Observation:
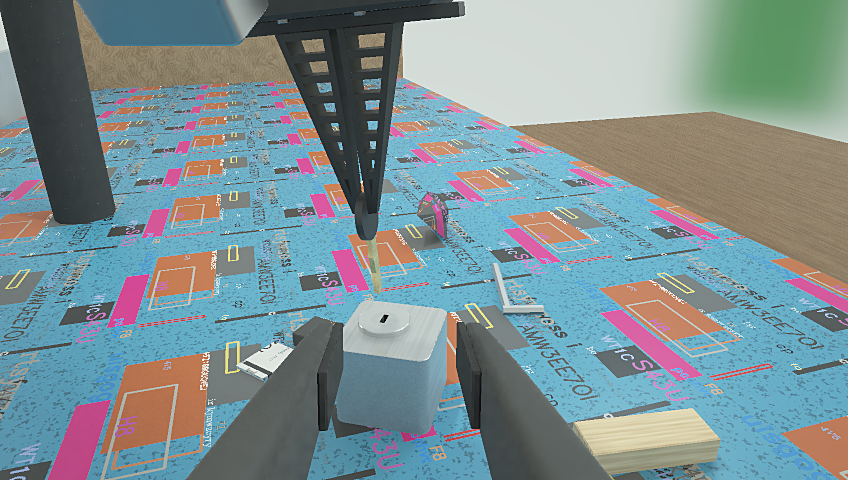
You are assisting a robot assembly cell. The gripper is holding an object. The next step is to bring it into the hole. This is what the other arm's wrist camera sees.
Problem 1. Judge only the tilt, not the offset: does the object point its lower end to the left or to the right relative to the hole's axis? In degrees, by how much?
Right, 5 degrees
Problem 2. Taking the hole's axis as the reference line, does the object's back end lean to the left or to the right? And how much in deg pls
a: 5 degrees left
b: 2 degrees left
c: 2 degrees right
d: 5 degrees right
a
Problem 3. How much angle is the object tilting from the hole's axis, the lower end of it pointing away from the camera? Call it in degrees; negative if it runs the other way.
-1
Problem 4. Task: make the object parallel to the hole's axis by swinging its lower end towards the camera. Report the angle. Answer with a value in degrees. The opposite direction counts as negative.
-1
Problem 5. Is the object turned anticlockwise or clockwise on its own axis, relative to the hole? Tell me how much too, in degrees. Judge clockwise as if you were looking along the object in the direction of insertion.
Unclear from this view: somewhere between 19 degrees clockwise and 10 degrees anticlockwise. I'd look again from closer, or from another side.
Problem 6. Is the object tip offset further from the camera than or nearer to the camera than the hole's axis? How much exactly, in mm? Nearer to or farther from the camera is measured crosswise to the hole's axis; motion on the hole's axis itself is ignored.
Further, 2.4 mm
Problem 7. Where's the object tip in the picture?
[377, 292]
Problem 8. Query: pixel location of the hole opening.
[384, 318]
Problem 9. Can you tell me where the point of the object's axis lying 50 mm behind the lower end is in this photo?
[365, 204]
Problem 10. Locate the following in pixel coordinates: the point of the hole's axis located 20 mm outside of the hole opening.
[382, 286]
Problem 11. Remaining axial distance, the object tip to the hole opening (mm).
14.9 mm
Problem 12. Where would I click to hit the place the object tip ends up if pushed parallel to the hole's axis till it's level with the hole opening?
[378, 316]
